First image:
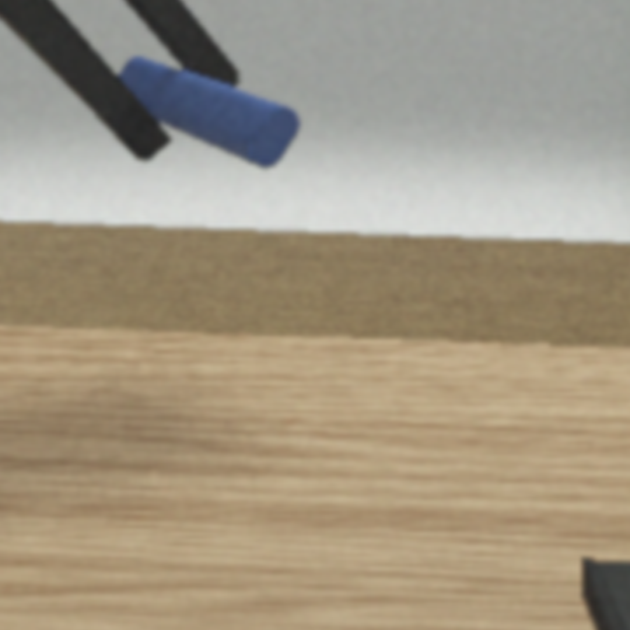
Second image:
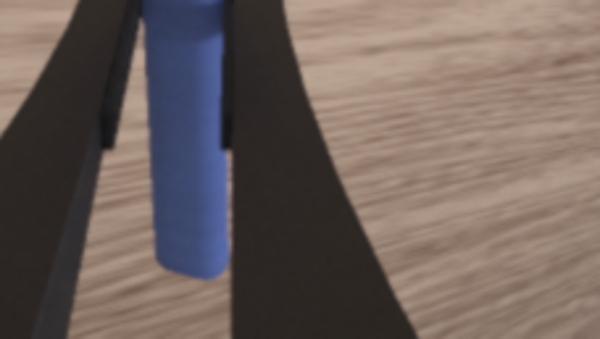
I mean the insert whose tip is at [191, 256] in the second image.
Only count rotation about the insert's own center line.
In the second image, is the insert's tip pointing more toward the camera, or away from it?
Away
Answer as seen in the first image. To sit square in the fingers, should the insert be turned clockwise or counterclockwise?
Clockwise
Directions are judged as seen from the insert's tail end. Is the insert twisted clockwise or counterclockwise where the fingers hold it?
Clockwise
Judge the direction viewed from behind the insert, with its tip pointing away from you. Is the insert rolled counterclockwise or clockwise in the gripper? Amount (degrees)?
Clockwise, 17 deg
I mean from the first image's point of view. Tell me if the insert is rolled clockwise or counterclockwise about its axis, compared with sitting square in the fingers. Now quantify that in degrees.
Counterclockwise, 17 deg
